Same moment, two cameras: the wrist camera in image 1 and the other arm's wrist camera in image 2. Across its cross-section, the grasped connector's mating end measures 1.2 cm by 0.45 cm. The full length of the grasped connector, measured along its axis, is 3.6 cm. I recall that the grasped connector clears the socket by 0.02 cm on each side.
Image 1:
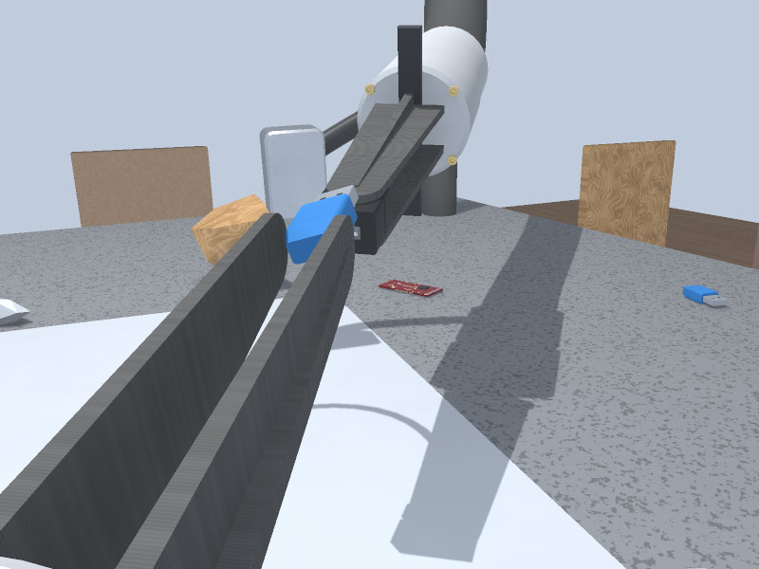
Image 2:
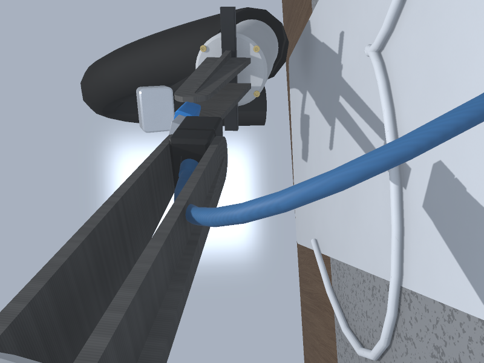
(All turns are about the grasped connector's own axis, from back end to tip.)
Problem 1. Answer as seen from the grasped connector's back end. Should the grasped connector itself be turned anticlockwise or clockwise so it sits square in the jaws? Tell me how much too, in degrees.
clockwise, 17 deg
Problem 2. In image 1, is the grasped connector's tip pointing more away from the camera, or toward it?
away
